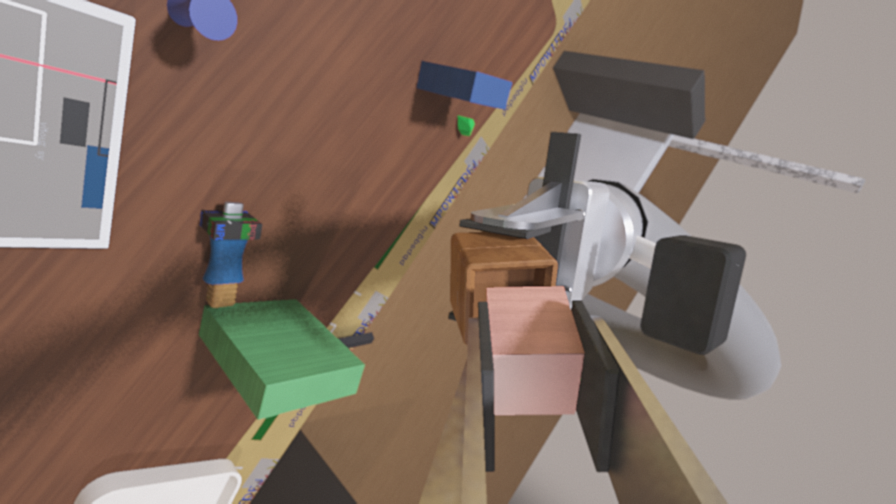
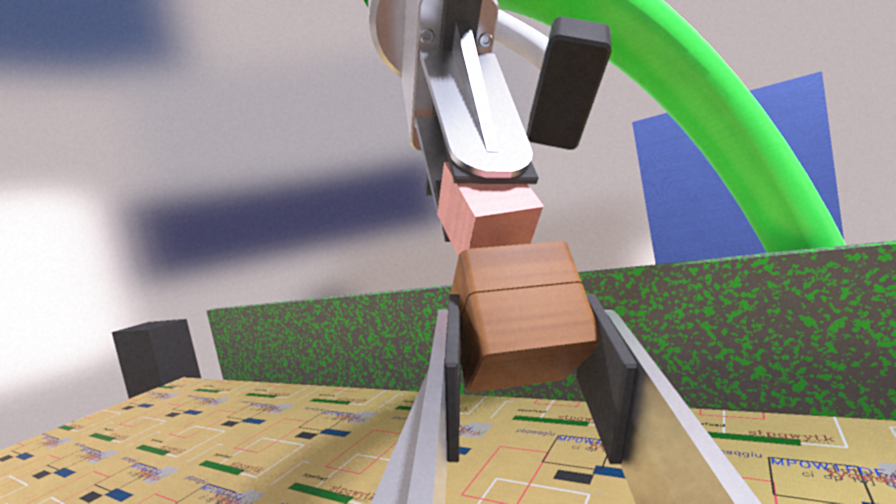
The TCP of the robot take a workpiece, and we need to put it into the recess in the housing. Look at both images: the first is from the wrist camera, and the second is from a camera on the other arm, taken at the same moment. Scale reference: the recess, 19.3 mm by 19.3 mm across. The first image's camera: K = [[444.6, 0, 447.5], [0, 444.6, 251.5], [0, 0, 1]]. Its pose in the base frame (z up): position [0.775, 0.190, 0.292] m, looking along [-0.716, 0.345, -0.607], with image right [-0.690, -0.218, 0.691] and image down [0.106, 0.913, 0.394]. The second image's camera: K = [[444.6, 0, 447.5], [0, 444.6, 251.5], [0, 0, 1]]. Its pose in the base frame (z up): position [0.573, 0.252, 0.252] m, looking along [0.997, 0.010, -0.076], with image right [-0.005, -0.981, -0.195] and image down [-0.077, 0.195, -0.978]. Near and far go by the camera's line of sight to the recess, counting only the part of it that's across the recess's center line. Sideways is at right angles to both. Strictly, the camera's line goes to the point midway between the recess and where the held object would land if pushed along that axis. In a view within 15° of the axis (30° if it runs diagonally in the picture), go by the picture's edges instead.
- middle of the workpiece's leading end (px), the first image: x=523, y=316
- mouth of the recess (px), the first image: x=510, y=304
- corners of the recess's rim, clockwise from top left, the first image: x=476, y=274, x=547, y=269, x=541, y=332, x=473, y=337
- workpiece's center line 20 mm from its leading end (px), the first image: x=533, y=378
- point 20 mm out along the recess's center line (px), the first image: x=534, y=347
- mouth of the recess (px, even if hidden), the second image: x=503, y=272
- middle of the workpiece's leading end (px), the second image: x=502, y=238
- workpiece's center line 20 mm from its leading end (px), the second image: x=473, y=190
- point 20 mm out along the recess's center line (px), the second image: x=486, y=207
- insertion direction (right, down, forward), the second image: [0.16, 0.84, -0.52]
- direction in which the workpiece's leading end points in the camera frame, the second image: [0.33, 0.70, -0.63]
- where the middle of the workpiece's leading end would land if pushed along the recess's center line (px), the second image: x=511, y=270
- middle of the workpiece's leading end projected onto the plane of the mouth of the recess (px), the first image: x=512, y=298
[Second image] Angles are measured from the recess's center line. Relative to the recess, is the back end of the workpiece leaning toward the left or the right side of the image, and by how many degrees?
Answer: Toward the left side, 12 degrees
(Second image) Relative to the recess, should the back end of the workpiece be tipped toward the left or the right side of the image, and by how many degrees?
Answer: Toward the right side, 12 degrees
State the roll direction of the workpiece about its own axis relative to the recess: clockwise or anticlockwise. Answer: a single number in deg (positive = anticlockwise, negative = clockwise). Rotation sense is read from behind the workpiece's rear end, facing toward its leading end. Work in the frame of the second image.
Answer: 4
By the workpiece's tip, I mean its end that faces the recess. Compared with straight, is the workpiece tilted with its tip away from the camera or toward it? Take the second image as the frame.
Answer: It's tilted with its tip toward the camera.
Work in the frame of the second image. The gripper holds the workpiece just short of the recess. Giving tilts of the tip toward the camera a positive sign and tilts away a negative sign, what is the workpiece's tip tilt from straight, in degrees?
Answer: +7°
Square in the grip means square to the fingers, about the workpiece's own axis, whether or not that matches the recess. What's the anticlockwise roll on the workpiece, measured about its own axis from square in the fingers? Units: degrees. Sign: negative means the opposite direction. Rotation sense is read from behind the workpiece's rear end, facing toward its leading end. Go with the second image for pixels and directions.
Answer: 0
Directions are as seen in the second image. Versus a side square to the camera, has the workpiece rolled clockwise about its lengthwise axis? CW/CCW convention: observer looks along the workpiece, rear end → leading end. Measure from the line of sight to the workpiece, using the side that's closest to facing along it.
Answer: no
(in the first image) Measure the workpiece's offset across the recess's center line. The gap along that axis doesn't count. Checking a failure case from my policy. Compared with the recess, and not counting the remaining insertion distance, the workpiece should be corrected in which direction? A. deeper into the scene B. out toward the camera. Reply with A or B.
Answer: A
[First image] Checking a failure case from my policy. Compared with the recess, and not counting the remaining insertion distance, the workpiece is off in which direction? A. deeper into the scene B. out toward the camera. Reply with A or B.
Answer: B
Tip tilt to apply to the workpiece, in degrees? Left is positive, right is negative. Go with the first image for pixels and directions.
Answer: +14°
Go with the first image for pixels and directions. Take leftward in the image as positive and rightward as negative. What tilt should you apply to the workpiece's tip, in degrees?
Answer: 14°
